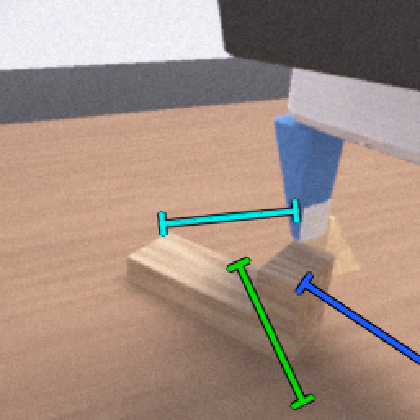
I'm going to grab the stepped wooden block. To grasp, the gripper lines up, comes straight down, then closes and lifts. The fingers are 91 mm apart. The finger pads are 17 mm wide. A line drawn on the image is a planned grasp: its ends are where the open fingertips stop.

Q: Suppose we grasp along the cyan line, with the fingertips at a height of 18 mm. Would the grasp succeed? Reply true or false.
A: false
